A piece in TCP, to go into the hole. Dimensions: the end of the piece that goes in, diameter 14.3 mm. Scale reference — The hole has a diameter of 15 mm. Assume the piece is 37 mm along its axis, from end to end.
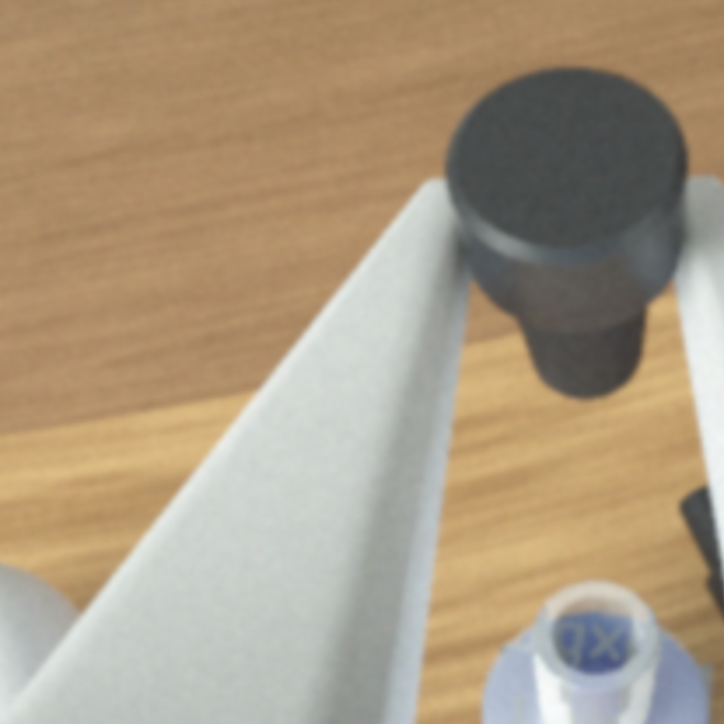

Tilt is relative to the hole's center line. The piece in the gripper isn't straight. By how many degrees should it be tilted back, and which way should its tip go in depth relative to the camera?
11.0°, tip toward the camera
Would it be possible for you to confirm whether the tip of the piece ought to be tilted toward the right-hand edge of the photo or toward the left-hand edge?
It ought to be tilted toward the left-hand edge.
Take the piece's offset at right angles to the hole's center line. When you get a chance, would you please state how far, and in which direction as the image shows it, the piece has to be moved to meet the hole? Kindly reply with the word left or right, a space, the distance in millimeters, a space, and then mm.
right 1.4 mm
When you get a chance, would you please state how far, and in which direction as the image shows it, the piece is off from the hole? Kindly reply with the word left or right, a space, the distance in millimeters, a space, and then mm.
left 1.4 mm
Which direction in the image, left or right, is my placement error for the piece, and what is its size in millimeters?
Left, 1.4 mm
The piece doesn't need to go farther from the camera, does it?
No, it doesn't.
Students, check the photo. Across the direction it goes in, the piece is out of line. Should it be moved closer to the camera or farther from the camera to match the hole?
Closer
